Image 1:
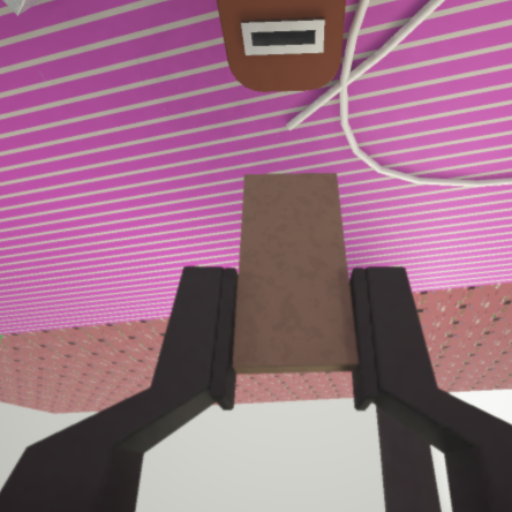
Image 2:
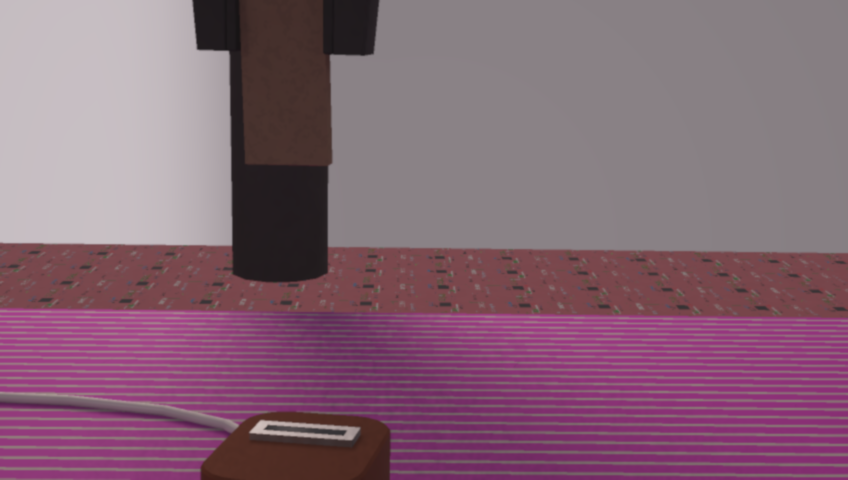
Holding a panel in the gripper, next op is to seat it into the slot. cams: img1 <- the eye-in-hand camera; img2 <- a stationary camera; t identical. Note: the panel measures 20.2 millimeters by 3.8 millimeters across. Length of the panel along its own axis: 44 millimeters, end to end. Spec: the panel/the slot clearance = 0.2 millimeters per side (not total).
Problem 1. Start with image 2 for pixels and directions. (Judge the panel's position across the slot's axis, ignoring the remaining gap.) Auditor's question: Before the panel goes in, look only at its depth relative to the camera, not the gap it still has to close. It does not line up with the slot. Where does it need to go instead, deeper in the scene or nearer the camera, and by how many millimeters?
Deeper in the scene, 4 mm
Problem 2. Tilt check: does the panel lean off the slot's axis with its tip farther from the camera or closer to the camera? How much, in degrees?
Farther, 1 degree
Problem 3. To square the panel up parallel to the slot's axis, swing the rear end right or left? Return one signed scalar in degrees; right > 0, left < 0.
1
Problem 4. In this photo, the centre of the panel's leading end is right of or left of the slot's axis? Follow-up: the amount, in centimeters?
Left, 0.4 cm
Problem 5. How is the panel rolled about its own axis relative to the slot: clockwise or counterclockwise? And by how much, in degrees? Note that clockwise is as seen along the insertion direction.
Clockwise, 2 degrees
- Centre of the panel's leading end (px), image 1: (290, 179)
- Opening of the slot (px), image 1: (283, 38)
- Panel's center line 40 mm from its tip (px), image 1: (295, 347)
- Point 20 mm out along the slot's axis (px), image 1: (283, 75)
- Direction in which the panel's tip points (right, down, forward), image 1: [-0.02, -0.87, 0.49]
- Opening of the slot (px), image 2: (305, 430)
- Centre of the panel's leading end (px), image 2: (288, 164)
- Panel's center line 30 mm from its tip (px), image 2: (285, 35)
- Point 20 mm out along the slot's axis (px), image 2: (305, 352)
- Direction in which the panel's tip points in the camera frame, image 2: [0.01, 0.98, 0.21]
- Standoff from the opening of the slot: 6.7 cm
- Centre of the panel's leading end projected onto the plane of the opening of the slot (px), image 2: (290, 436)
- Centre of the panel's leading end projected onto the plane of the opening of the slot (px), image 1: (290, 19)
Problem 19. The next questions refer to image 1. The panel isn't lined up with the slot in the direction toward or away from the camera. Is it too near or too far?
Too near
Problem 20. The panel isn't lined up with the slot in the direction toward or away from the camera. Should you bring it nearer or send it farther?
Farther
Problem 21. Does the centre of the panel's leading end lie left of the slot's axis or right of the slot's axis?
Right
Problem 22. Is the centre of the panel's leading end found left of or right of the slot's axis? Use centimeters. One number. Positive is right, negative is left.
0.2
